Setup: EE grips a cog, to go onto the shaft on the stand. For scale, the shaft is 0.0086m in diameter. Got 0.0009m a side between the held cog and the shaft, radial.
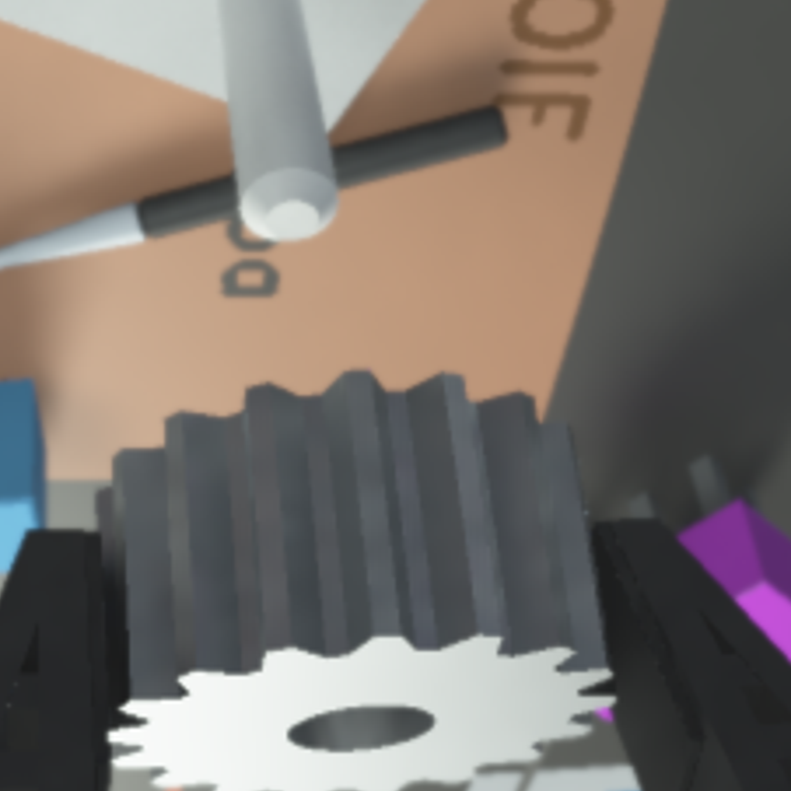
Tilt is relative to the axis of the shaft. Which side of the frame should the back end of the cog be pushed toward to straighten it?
Right
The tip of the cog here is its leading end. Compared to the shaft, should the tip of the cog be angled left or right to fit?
Left.
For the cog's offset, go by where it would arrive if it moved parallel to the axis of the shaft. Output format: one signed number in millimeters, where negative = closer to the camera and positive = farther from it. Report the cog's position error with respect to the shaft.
-2.3
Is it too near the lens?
Yes
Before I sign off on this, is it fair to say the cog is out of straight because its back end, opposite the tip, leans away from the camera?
Yes
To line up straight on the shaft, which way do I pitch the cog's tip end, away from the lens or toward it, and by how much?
Away from the lens, 12°
